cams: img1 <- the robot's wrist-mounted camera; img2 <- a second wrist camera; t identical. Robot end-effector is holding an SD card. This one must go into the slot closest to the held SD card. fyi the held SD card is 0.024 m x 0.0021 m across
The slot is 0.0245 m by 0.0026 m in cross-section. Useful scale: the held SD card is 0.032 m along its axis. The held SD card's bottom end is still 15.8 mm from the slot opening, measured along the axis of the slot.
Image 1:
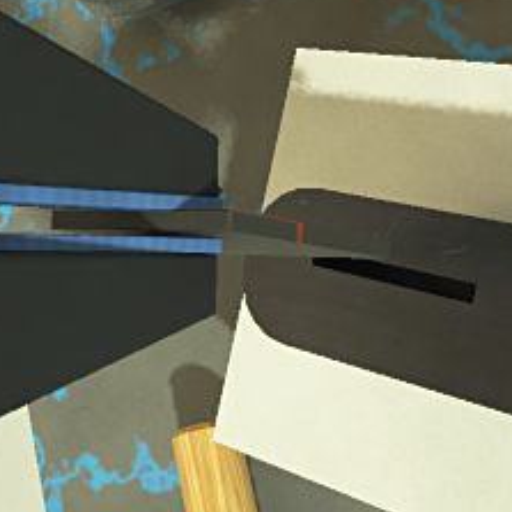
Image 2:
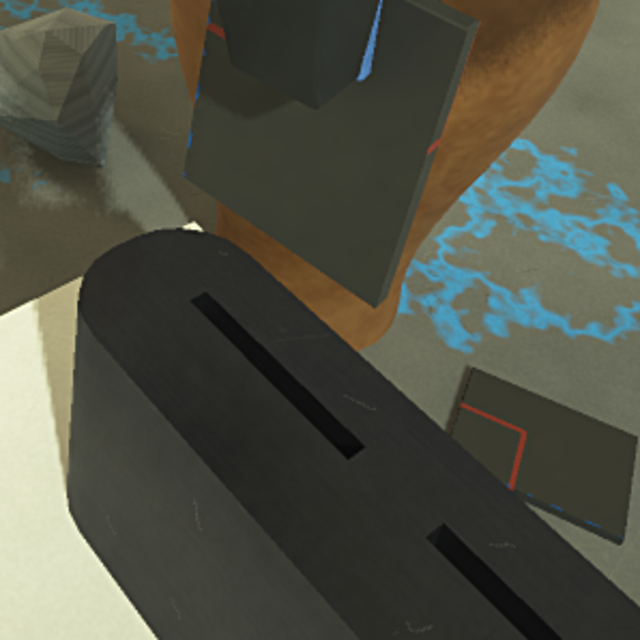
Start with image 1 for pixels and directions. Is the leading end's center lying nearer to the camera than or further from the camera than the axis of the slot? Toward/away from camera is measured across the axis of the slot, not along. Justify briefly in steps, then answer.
Image 1: leading end at (302, 248), slot at (389, 274)
Image 2: leading end at (279, 235), slot at (271, 369)
Let g be the gap along the axis, d the offset away from image 1's camera, and s the offset downward in image 1
s ≈ -1.4 mm
In image 1 it looks 10.9 mm out along the axis: 0.5 g + 0.87 d + 0.01 s = 10.9
In image 2 it looks -2.1 mm across the axis (right is positive): -0.83 d - 0.56 s = -2.1
Solving: g = 15.8 mm, d = 3.5 mm
=> Further

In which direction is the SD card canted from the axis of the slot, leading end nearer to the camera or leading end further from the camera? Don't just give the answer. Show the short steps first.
Leading end at (302, 248)
30 mm back along its center line: (146, 221)
If it were straight, that would be at (138, 218)
The difference has a component of 8.1 px nearer to the camera
At about 7.08 px/mm, that's 8.1 / 7.08 = 1.1 mm
Its back end leans asin(1.1 / 30) = 2° that way, so its leading end points further from the camera
=> Further

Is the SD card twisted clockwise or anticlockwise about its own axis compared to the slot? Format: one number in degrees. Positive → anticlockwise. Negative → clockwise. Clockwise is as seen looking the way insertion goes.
10

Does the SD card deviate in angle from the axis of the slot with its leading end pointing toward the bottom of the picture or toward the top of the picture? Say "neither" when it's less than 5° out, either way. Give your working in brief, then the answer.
Leading end at (302, 248)
30 mm back along its center line: (146, 221)
If it were straight, that would be at (138, 218)
The difference has a component of 1.7 px toward the bottom of the picture
At about 9.66 px/mm, that's 1.7 / 9.66 = 0.2 mm
Its back end leans asin(0.2 / 30) = 0° that way
=> neither
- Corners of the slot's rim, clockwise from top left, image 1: (315, 247), (477, 284), (472, 304), (311, 265)
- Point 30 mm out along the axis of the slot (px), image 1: (253, 251)
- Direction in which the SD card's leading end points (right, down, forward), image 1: [0.66, 0.10, 0.75]
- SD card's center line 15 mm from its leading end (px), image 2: (307, 119)
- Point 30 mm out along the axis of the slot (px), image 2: (319, 147)
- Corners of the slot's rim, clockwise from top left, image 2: (189, 300), (206, 291), (366, 447), (348, 460)
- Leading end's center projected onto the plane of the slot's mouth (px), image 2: (257, 342)
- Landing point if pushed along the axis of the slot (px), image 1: (368, 260)
